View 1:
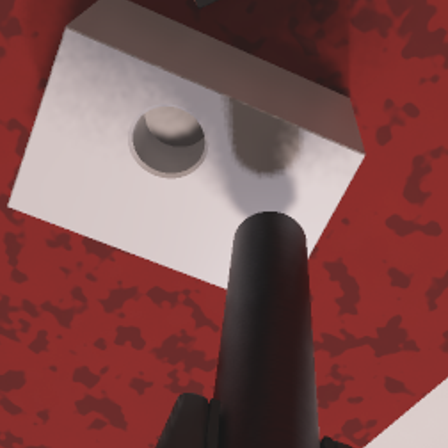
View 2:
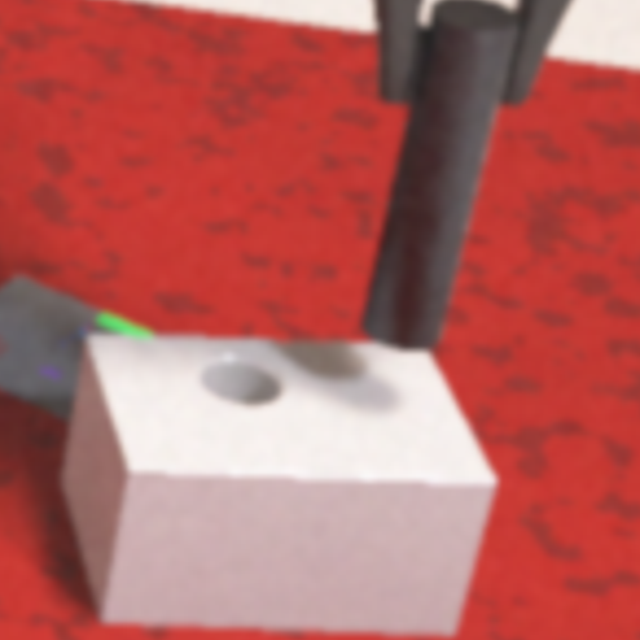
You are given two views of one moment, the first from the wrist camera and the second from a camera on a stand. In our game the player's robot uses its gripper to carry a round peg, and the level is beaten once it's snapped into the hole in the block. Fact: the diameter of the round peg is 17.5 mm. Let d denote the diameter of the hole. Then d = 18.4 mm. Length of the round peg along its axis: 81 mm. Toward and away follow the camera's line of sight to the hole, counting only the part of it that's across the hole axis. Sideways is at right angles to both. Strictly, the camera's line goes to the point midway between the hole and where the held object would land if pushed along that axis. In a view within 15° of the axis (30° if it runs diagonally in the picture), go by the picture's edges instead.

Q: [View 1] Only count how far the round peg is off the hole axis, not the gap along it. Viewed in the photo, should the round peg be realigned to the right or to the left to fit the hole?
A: Left
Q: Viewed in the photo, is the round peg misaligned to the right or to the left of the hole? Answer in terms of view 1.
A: Right
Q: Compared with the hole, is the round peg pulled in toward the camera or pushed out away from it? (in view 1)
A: Pushed out
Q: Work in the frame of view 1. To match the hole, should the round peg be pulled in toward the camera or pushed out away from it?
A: Pulled in
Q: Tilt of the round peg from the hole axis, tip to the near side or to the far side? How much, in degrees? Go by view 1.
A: 0°
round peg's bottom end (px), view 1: (269, 243)
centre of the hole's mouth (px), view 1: (168, 142)
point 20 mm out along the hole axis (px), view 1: (154, 176)
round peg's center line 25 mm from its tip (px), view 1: (267, 306)
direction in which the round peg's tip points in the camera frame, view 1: [0.01, -0.41, 0.91]
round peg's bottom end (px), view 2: (400, 331)
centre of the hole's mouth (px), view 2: (241, 380)
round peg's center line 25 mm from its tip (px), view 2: (422, 238)
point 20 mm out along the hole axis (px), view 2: (255, 309)
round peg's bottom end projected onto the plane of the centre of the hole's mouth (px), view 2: (383, 399)
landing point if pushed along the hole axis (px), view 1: (270, 205)
